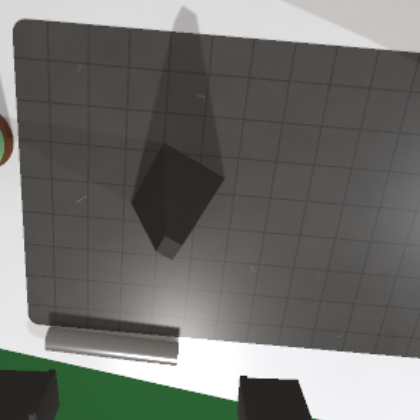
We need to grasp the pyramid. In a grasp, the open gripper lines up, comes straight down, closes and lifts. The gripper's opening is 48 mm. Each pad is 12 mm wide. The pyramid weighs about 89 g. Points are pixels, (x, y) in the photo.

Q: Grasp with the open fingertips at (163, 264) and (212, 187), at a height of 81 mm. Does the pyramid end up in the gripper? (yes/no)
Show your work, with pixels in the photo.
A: Way in: clear.
The fingers overlap it by 25 mm from their tips.
Width at the pads: 17 mm
Once gripped, the pads press on it about 10° from head-on.
Weight: about 89 g
Center of mass: (175, 203), 5 mm horizontally from the middle of where it's gripped
The pads can hold that.
Answer: yes
